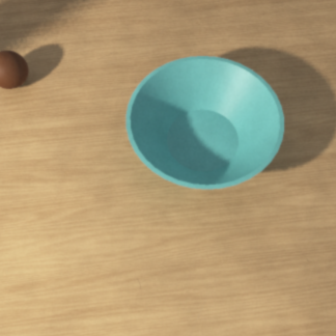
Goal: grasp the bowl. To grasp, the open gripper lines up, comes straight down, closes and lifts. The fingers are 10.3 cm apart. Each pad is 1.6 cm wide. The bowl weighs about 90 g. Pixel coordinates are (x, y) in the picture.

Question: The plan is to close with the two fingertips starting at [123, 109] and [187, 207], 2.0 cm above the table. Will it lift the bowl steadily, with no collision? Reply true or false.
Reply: false
